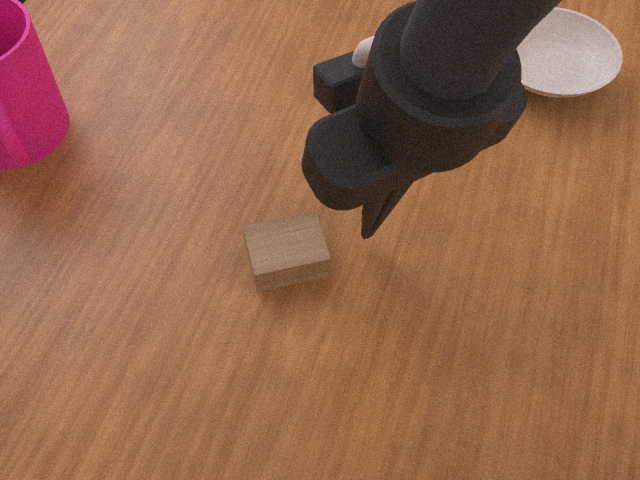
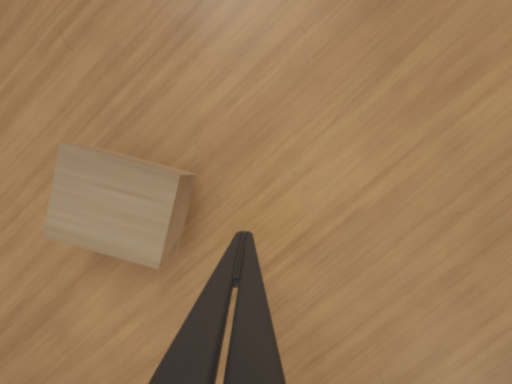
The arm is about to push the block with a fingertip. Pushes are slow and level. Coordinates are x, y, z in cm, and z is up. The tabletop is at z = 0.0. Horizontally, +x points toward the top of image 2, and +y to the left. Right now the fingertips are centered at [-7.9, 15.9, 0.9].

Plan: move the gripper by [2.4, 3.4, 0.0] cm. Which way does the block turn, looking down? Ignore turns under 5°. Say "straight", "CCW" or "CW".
CCW

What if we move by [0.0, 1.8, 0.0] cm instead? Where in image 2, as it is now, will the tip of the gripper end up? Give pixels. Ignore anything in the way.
[206, 234]

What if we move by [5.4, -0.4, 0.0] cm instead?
[253, 118]

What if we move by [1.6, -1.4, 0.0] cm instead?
[274, 200]
